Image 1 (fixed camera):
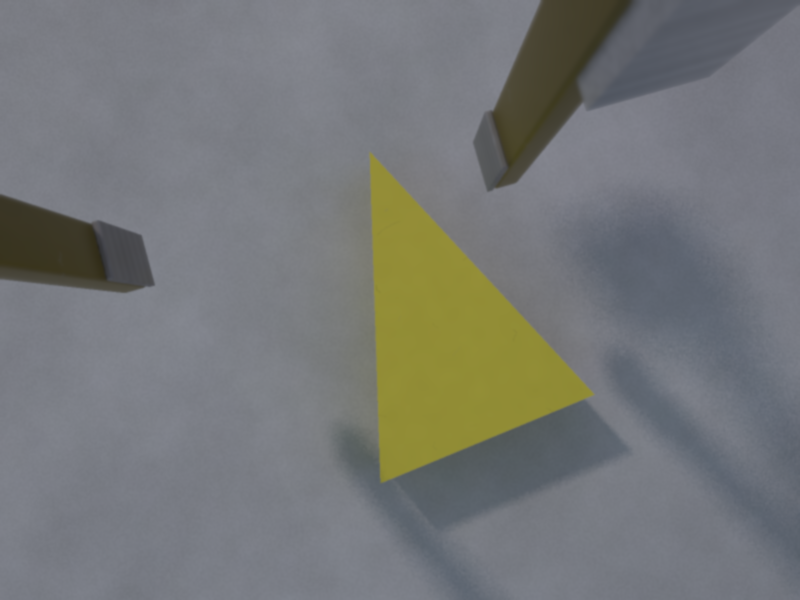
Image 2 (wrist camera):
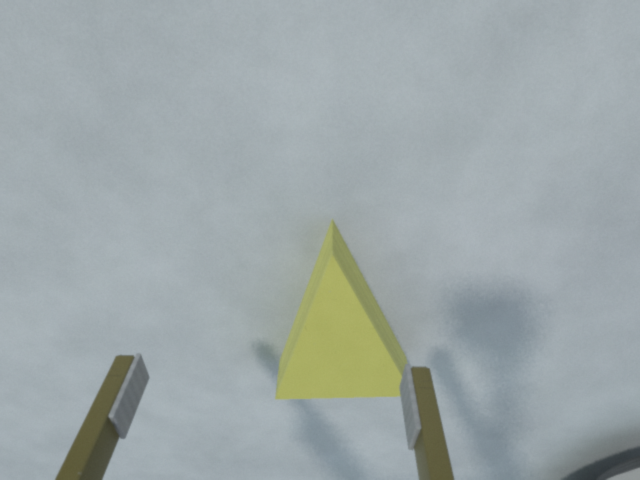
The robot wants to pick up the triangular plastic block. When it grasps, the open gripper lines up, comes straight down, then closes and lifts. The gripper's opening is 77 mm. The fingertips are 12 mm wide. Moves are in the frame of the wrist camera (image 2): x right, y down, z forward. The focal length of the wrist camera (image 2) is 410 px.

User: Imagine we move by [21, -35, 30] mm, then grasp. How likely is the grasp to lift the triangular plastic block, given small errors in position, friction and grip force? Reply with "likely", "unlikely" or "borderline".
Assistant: likely
